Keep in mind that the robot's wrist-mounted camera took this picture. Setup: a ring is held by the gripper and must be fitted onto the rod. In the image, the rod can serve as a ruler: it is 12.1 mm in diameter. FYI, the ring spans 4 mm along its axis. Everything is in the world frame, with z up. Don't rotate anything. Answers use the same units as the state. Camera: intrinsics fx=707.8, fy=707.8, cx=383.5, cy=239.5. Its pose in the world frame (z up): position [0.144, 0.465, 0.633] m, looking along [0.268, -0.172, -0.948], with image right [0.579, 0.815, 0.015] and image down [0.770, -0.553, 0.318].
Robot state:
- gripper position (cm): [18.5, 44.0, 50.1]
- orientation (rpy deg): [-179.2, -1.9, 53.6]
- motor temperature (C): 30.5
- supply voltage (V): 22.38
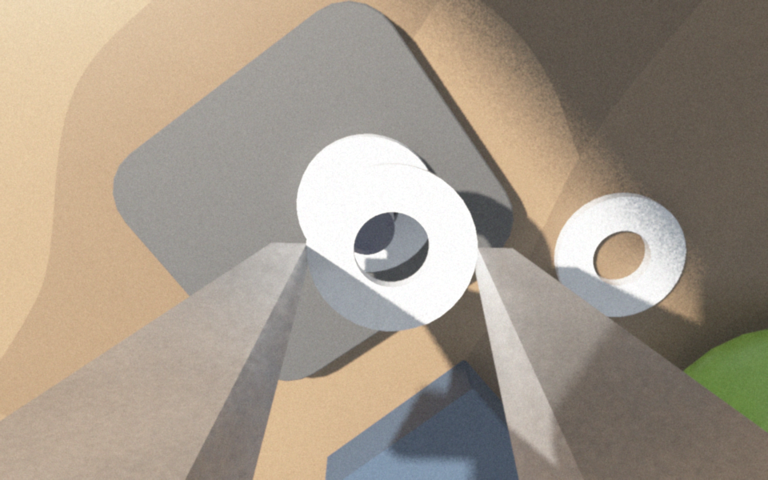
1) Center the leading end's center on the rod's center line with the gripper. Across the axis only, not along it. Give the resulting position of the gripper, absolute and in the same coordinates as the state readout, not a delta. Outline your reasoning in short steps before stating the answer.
Now at [18.5, 44.0, 50.1]
Move by [-0.3, -0.4, 0.0]
x: 18.5 - 0.3 = 18.2
y: 44.0 - 0.4 = 43.6
z: 50.1 + 0.0 = 50.1
Answer: [18.2, 43.6, 50.1]

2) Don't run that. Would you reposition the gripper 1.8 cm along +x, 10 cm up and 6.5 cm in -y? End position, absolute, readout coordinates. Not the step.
[20.3, 37.5, 60.1]
